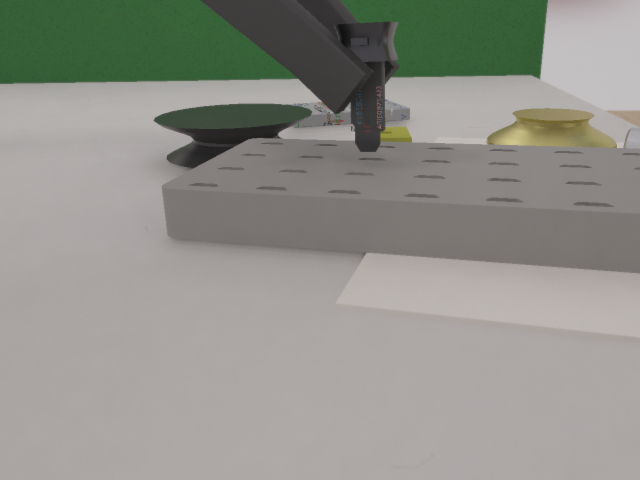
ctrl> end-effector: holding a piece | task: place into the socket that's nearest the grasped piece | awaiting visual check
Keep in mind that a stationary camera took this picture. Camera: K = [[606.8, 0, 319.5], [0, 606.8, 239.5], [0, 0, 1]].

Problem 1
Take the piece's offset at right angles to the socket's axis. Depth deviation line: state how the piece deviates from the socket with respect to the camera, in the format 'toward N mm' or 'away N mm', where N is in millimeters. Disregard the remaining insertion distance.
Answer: toward 6.8 mm

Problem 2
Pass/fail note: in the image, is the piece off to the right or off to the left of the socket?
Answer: Off to the left

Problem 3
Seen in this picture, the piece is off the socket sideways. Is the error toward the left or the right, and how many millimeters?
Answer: Toward the left, 1.6 mm

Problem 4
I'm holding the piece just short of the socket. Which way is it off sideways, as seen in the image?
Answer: Left.
